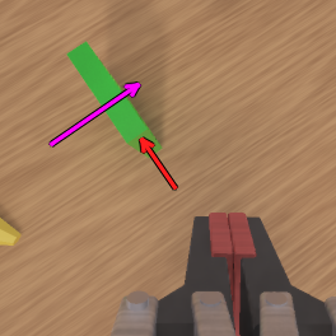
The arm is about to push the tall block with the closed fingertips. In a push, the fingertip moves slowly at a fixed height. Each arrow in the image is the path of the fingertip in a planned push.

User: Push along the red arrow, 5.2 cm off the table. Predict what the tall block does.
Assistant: It slides along with almost no turn.
